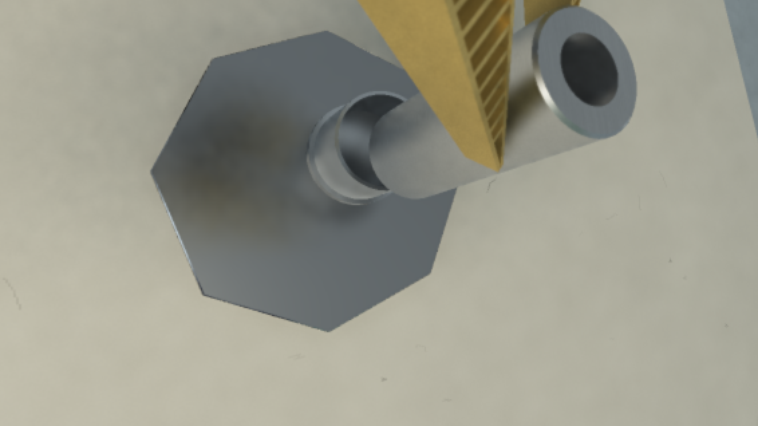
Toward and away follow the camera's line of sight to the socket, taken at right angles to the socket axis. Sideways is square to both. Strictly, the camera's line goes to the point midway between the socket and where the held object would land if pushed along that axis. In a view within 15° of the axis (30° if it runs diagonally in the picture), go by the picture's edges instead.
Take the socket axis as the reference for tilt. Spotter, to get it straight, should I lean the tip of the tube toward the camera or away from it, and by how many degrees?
Away from the camera, 3.6°

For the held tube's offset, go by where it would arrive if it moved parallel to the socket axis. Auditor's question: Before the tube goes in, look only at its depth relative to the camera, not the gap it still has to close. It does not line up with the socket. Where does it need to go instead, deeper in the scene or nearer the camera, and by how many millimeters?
Nearer the camera, 3.0 mm

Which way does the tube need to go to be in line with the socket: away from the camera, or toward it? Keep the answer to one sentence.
It needs to go toward the camera.

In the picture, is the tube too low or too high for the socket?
It's too low in the picture.

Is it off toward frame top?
No
